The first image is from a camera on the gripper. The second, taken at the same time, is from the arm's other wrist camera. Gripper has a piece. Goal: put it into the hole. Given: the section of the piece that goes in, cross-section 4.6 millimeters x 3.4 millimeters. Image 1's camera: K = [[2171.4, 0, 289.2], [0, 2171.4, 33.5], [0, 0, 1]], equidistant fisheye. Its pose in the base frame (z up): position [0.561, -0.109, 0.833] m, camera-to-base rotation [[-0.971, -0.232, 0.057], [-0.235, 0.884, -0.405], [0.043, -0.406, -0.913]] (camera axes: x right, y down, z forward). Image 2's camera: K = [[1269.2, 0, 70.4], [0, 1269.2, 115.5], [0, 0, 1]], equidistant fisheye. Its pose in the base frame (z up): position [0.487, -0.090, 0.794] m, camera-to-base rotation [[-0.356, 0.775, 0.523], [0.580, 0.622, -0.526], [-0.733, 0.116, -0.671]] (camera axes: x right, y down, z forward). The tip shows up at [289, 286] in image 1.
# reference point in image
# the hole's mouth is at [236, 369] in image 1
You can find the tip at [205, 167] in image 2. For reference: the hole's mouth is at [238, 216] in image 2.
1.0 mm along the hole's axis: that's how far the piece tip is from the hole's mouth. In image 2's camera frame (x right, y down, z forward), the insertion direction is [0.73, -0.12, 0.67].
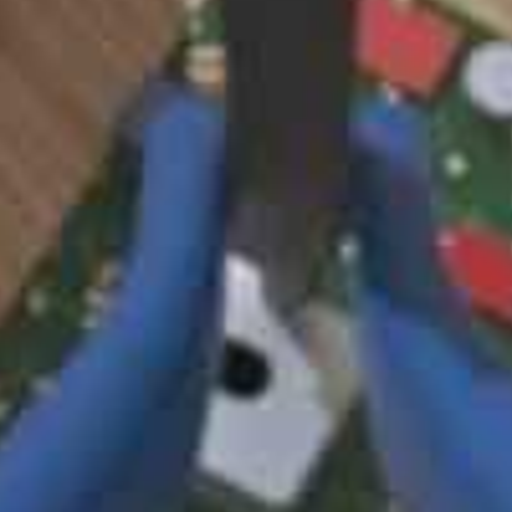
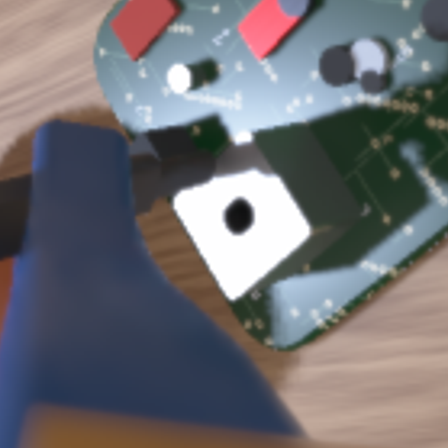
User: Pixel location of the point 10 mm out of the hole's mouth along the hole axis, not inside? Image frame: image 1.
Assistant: [239, 331]
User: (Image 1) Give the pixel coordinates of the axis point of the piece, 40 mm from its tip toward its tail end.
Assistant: [289, 68]
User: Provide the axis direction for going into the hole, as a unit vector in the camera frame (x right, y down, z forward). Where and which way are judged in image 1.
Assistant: [-0.04, 0.41, 0.91]
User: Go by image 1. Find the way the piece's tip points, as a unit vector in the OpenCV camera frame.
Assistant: [0.00, 0.42, 0.91]
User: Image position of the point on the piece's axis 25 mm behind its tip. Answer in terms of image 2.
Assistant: [49, 207]
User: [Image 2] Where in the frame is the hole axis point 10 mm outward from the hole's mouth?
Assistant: [183, 231]
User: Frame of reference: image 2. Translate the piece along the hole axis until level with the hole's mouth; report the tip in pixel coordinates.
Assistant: [210, 166]
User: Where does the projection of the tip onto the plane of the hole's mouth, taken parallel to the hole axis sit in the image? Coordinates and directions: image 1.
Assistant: [289, 290]
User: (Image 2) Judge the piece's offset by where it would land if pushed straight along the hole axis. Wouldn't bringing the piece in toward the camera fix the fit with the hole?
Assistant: Yes
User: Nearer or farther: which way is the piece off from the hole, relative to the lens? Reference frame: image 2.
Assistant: Farther
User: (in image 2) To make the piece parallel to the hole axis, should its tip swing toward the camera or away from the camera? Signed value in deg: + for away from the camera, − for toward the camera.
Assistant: 2
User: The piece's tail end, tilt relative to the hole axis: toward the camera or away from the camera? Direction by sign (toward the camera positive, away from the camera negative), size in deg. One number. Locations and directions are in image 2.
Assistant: -2
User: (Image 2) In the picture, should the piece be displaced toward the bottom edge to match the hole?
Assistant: Yes
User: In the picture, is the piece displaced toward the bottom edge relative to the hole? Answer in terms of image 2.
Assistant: No
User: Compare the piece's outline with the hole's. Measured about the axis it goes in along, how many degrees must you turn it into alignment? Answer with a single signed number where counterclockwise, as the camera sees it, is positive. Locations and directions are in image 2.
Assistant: -29 degrees
